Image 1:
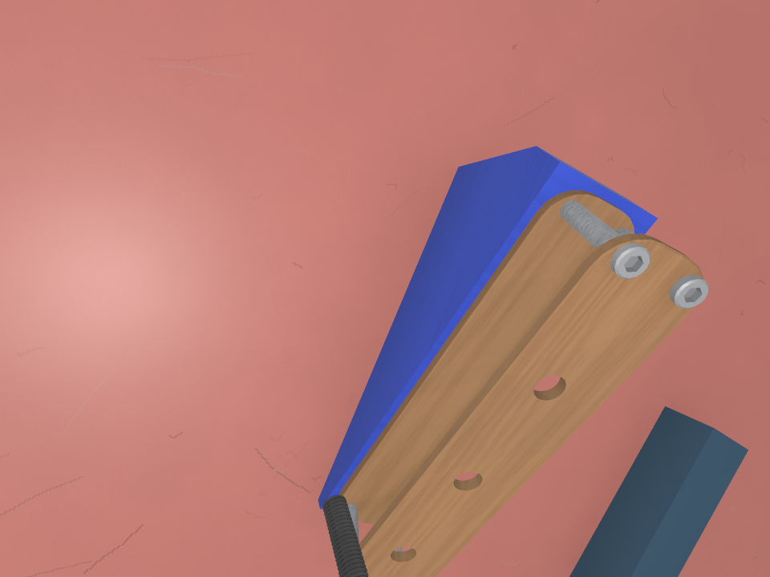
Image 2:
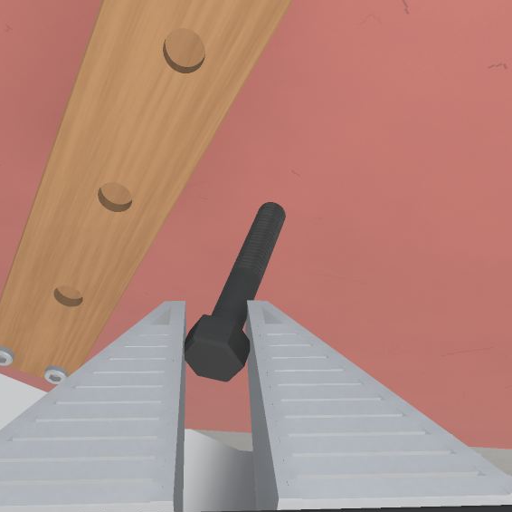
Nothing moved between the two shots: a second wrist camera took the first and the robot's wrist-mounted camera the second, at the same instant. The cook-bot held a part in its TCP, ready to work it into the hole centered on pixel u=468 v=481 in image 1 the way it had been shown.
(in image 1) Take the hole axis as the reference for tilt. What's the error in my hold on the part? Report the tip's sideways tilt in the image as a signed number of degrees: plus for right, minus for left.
-13.7°

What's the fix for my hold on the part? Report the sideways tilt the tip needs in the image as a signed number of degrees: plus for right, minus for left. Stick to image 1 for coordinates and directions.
13.7°
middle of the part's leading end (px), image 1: (334, 502)
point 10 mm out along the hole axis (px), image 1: (478, 517)
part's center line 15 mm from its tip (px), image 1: (350, 561)
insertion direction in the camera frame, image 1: [-0.08, -0.50, 0.86]
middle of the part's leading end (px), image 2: (272, 213)
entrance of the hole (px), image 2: (115, 197)
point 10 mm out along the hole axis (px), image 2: (105, 224)
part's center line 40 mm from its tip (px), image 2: (214, 350)
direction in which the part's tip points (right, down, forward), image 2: [0.28, -0.69, 0.67]
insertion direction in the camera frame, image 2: [0.05, -0.72, 0.69]
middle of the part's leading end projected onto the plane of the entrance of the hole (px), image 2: (272, 205)
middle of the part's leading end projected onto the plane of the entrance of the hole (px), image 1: (334, 491)
